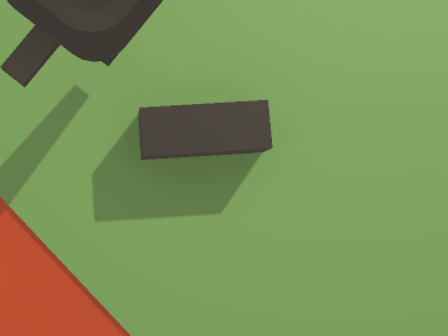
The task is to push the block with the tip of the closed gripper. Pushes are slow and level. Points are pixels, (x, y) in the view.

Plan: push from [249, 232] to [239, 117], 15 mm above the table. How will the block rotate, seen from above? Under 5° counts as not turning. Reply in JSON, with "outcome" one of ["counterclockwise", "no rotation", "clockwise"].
{"outcome": "counterclockwise"}

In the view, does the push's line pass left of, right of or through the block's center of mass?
Right of it

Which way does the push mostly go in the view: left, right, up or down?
up
